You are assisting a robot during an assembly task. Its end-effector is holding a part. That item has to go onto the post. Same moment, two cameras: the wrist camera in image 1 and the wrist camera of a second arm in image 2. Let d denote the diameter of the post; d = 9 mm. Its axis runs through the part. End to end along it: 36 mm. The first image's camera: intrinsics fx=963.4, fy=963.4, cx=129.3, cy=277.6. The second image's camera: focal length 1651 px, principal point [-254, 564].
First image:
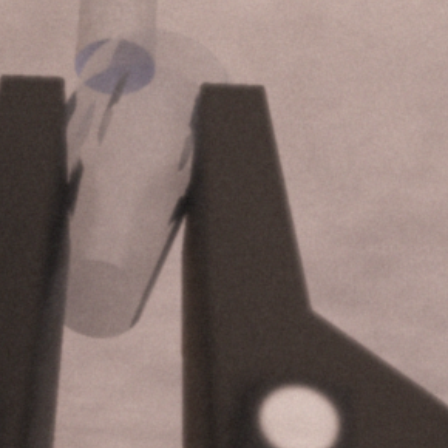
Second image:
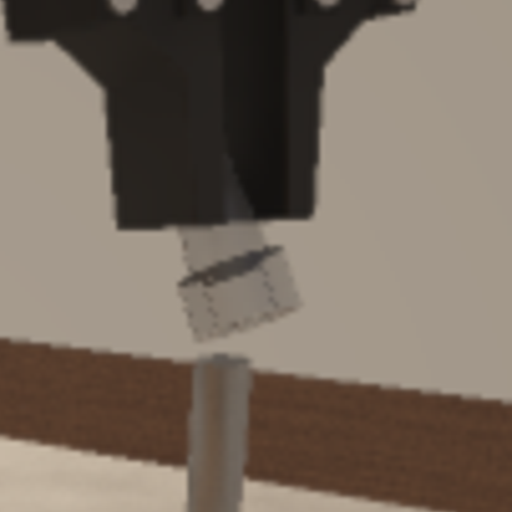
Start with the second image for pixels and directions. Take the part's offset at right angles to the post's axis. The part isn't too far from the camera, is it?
Yes, it is.

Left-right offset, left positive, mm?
-4 mm

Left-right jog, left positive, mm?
4 mm

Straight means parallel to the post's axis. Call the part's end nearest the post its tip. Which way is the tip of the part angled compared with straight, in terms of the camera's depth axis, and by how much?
Toward the camera, 16°

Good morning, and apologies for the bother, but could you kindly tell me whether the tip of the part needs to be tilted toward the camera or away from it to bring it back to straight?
Away

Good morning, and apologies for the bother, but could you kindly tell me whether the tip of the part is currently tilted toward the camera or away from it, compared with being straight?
Toward

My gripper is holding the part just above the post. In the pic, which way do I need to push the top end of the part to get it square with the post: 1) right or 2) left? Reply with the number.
1
